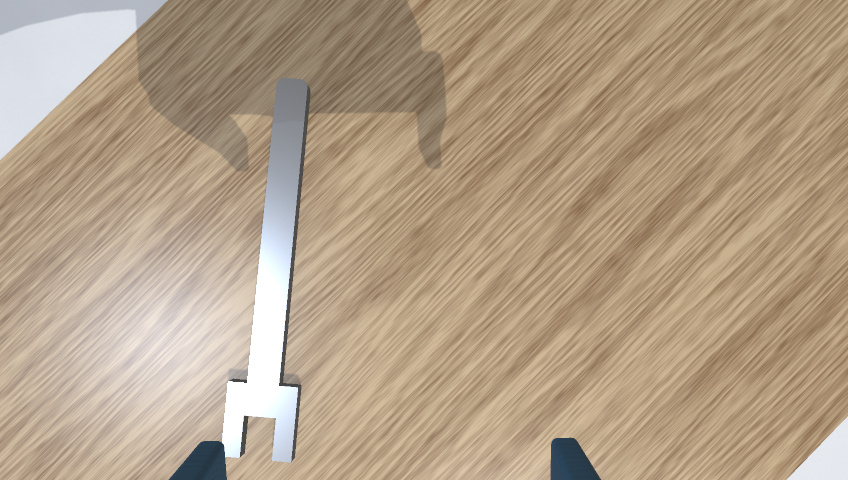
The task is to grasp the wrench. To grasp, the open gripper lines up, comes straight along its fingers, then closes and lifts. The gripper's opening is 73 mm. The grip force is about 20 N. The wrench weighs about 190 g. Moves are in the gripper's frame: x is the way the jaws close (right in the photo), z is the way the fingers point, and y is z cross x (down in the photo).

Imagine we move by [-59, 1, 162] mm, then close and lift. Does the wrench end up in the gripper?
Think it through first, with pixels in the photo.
Open fingertips: [201, 285] and [359, 283]
Their height above the table: 6 mm
Way in: clear.
The fingers overlap it by 4 mm from their tips.
Width at the pads: 15 mm
Once gripped, the pads press on it head-on.
Weight: about 190 g
Center of mass: [274, 283]
The pads can hold that.
Answer: Yes
